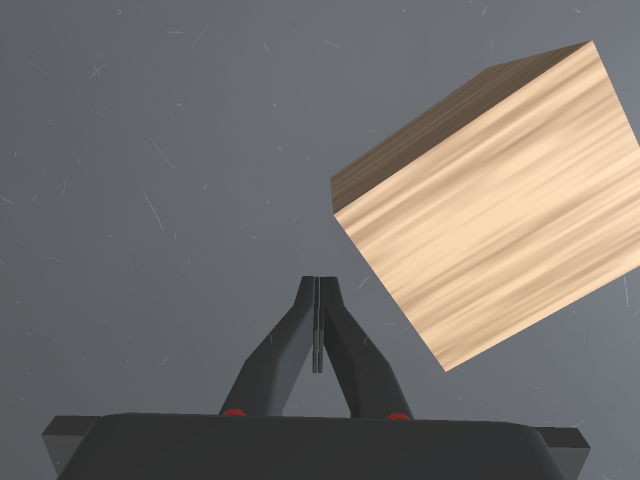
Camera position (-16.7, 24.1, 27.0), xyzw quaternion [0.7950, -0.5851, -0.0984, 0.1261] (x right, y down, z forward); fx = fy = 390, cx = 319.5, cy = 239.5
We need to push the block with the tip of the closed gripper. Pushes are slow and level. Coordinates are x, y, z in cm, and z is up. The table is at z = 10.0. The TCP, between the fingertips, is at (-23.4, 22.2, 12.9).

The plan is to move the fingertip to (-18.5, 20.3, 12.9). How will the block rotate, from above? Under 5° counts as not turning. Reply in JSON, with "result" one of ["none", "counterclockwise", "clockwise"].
{"result": "clockwise"}
